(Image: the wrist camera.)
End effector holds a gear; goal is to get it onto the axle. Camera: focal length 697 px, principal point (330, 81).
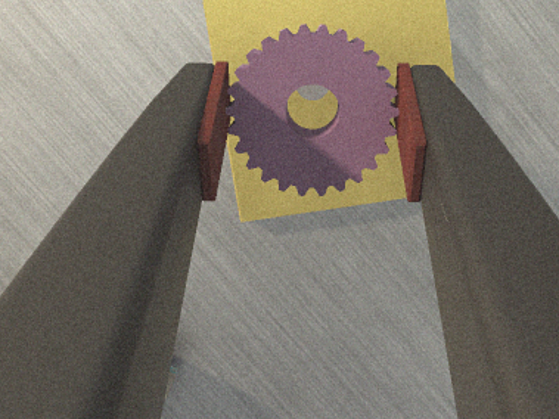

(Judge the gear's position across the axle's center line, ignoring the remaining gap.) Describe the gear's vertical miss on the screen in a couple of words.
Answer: Too far up
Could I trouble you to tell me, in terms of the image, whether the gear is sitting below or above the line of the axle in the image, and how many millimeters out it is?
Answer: Above, 2.3 mm
